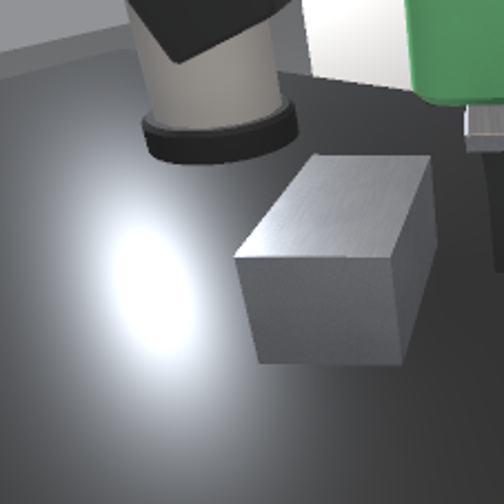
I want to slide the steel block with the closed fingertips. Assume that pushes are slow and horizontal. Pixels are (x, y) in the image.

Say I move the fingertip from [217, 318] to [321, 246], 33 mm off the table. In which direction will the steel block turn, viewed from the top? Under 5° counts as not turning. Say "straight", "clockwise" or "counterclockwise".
straight
